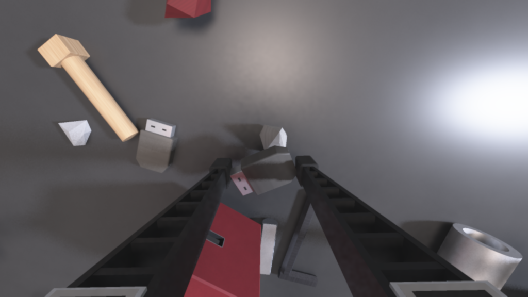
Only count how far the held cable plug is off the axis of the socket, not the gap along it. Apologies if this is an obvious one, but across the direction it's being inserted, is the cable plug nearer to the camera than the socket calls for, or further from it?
further
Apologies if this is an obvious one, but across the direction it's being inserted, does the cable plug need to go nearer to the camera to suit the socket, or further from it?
nearer
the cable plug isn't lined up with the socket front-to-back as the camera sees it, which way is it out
back, away from the camera
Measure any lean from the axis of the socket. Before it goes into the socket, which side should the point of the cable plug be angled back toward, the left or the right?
It should be angled back toward the right.
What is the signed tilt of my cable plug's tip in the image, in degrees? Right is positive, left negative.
-35°
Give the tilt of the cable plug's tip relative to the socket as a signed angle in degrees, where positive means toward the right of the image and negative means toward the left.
-35°
